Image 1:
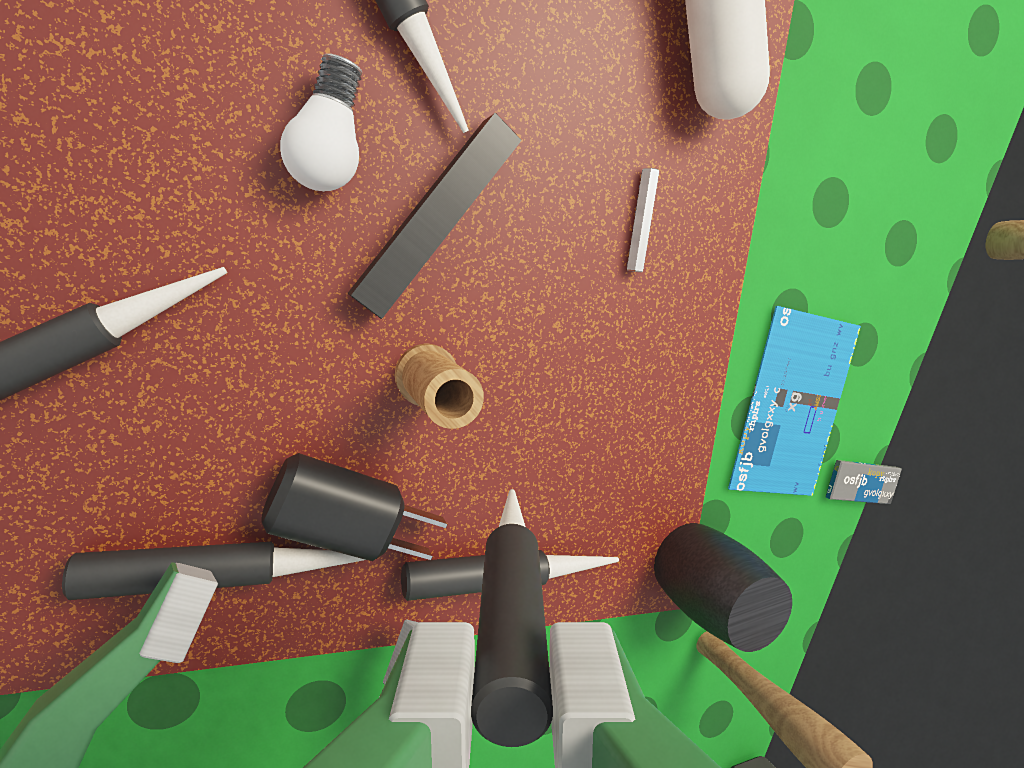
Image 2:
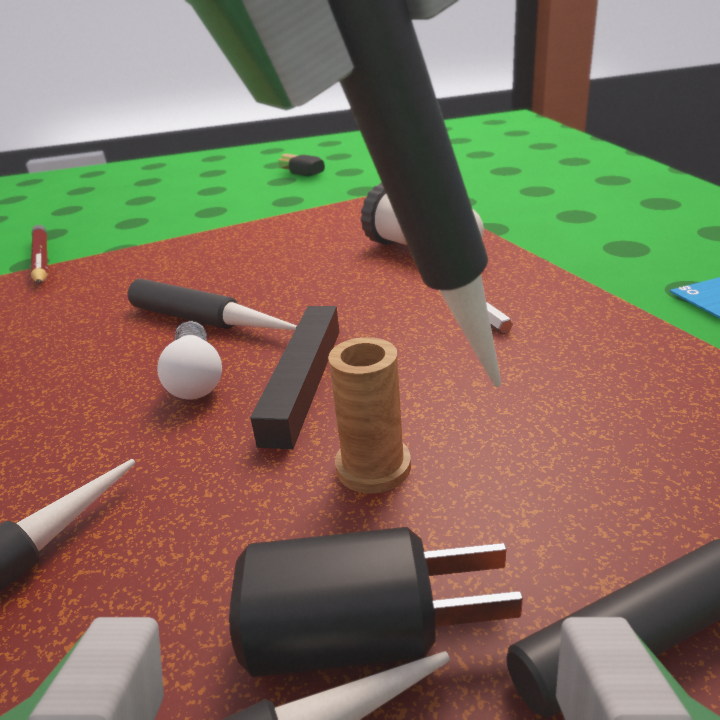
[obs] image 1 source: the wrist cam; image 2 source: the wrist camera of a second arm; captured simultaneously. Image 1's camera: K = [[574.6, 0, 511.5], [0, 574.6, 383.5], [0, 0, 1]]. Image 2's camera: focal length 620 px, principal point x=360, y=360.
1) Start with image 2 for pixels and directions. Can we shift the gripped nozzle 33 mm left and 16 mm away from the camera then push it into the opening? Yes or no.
No. Tilt the gripped nozzle's tail end 17 deg right and 12 deg away from the camera, pivoting on its tip. Then make that move, and push it straight in.
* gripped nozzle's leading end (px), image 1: x=511, y=492
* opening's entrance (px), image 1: x=454, y=399
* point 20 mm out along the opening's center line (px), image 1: x=474, y=416
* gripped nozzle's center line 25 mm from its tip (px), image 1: x=511, y=529
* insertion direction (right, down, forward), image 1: [-0.35, -0.20, 0.91]
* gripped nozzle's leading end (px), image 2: x=497, y=383
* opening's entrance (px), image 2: x=362, y=354
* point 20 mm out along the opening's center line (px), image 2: x=356, y=284
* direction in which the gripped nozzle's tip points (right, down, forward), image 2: [0.38, 0.68, 0.63]
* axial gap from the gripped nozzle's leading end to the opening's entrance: 0 mm
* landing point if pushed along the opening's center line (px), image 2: x=497, y=385
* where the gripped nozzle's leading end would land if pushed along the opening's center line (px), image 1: x=511, y=491
